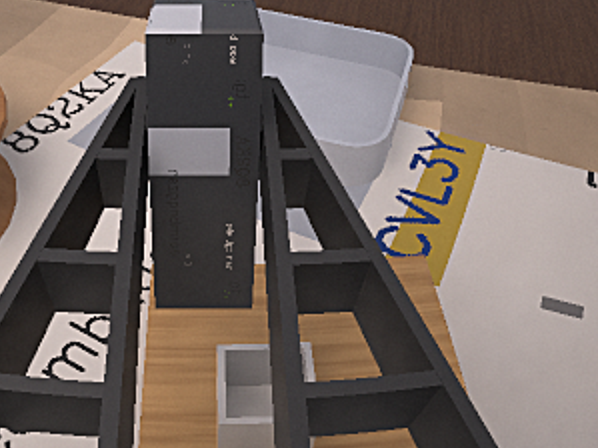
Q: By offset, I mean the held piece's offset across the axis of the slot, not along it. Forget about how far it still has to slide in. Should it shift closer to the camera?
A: Yes

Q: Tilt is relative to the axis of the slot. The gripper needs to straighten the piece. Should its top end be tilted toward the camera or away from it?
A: toward

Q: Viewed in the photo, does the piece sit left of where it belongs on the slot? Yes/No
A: Yes
